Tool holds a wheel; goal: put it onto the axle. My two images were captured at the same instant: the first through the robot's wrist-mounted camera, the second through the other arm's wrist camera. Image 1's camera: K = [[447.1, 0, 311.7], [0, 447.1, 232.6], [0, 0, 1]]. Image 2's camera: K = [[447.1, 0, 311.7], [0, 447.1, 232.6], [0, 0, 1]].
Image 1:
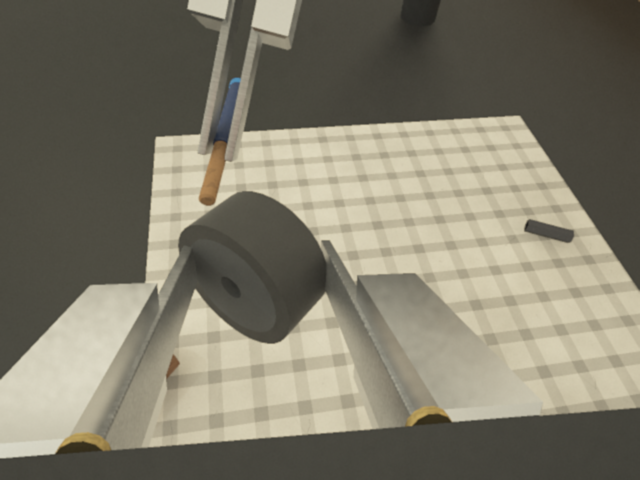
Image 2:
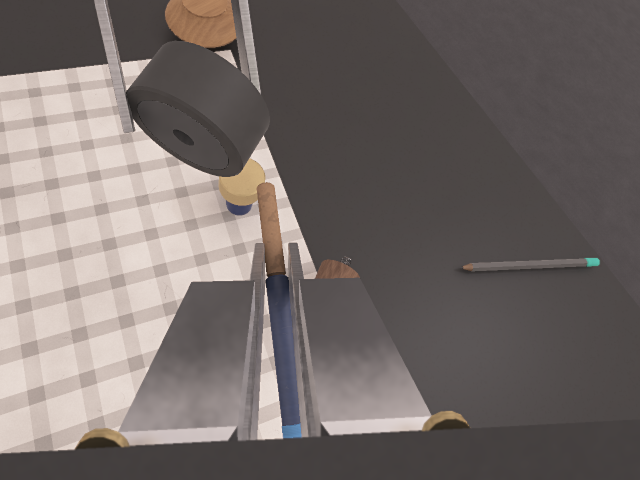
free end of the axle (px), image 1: (206, 201)
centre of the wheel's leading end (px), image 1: (273, 249)
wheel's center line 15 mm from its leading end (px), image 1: (243, 276)
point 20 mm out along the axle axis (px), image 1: (194, 244)
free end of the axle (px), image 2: (265, 185)
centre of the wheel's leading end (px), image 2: (183, 137)
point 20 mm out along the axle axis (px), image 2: (259, 134)
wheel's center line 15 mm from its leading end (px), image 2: (205, 105)
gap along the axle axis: 19.4 mm
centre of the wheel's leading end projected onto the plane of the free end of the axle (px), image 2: (186, 189)
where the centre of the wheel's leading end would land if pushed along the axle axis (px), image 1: (278, 207)

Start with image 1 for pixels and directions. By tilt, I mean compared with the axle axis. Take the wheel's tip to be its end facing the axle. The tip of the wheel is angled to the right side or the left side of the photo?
It is angled to the right side.

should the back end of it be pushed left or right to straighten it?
right

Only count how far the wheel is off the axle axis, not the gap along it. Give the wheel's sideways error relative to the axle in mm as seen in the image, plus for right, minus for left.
+25.6 mm

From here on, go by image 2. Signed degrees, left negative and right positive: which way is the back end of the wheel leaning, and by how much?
+34°

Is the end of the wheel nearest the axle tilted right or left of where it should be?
left

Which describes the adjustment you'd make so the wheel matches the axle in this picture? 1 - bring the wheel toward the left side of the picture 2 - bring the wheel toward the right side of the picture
2
